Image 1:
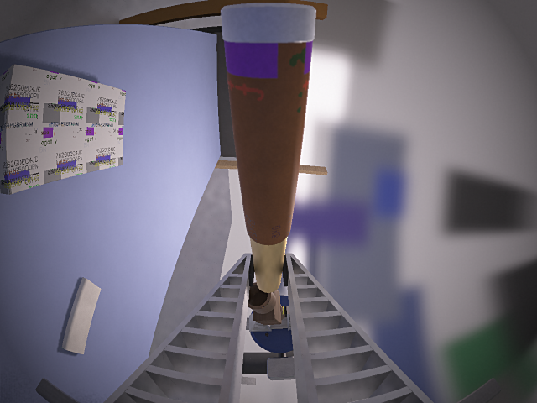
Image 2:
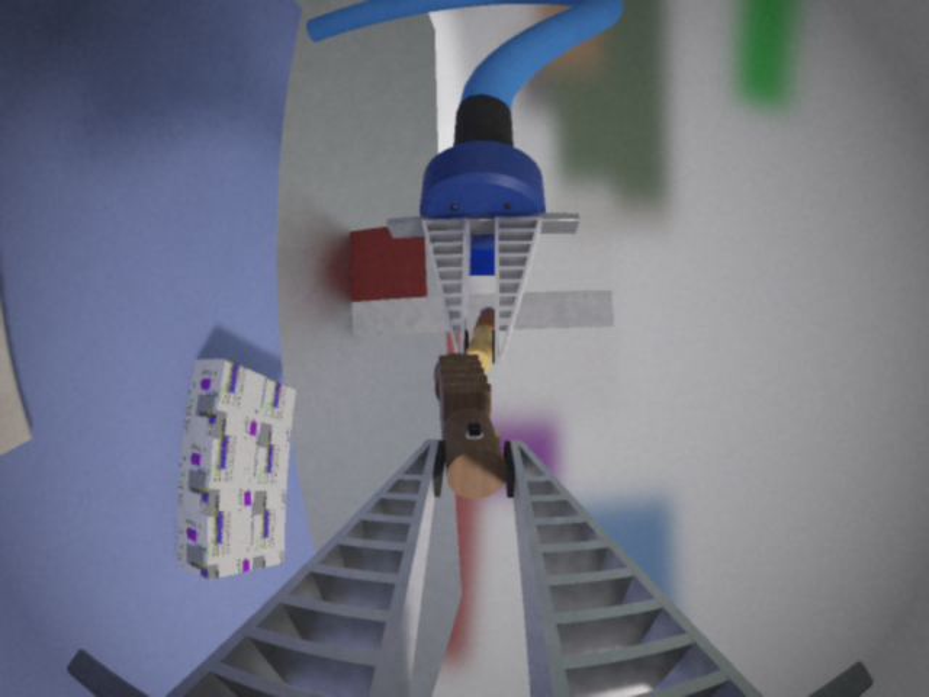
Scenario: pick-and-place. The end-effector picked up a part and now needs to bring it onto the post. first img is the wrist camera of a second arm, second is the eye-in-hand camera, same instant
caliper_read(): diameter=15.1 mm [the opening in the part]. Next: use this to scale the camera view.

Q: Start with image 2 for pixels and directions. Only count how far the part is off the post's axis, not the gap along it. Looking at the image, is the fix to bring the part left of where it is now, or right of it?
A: The fix is to bring it right.
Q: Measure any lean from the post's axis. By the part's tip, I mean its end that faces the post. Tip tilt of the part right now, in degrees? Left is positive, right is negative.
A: +11.8°
